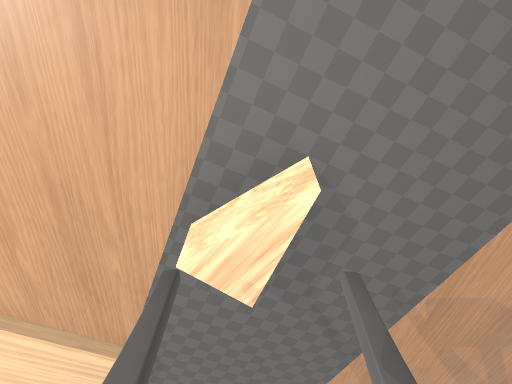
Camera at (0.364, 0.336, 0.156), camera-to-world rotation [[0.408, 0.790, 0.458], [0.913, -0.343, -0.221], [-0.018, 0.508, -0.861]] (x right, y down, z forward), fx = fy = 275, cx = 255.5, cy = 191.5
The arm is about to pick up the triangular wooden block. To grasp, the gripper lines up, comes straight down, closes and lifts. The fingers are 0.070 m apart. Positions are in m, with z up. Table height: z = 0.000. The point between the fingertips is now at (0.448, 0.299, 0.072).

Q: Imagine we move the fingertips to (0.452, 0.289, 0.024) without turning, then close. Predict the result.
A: It's held firmly, and lifts cleanly.
